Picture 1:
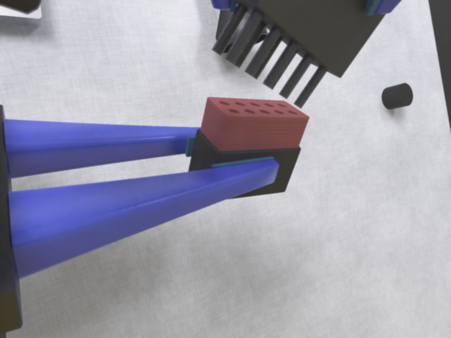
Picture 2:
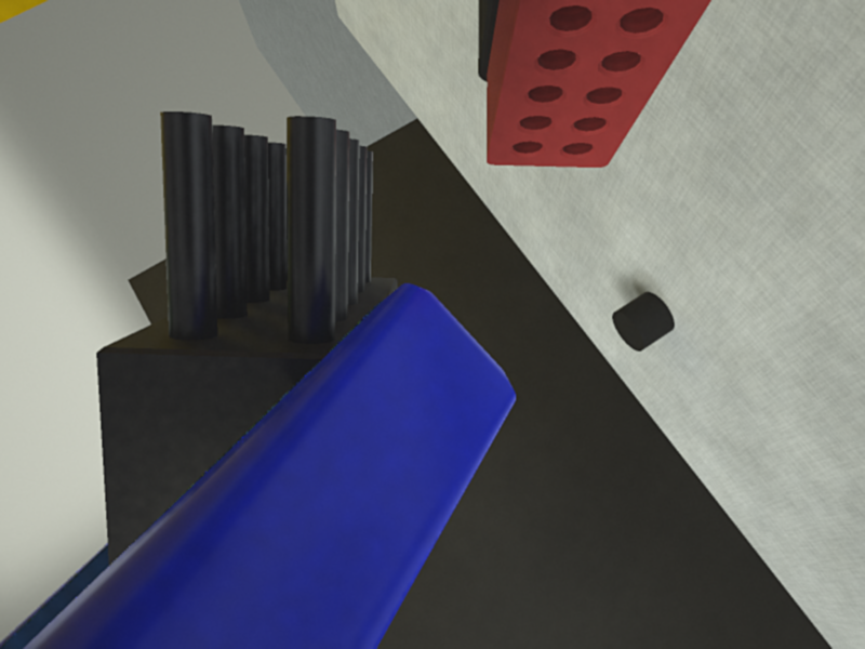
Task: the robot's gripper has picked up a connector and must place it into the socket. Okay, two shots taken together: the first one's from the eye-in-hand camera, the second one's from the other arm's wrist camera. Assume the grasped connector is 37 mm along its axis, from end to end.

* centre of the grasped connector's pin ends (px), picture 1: [259, 81]
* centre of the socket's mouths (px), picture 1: [260, 107]
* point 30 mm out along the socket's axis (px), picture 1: [280, 37]
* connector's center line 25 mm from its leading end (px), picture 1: [307, 6]
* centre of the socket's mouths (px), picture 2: [574, 97]
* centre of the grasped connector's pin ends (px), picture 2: [295, 137]
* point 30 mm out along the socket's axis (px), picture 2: [579, 313]
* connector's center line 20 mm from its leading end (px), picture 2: [296, 359]
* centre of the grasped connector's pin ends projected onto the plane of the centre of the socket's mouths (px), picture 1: [242, 142]
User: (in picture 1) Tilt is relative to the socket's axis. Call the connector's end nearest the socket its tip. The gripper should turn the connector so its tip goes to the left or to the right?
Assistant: So the tip goes to the right.
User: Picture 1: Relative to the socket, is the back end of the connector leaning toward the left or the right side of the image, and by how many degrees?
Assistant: Toward the right side, 17 degrees
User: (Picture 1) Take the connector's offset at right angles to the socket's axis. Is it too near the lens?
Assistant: Yes
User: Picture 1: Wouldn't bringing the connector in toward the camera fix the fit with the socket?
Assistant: No
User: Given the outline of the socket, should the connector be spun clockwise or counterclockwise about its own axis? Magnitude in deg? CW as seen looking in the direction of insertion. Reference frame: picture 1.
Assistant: counterclockwise, 1°
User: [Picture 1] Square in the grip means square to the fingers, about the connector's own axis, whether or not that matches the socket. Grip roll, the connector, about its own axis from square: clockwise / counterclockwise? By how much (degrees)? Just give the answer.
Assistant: counterclockwise, 34°
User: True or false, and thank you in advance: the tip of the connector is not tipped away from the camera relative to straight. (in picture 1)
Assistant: True
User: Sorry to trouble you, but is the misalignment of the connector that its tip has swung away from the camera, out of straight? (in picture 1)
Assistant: No
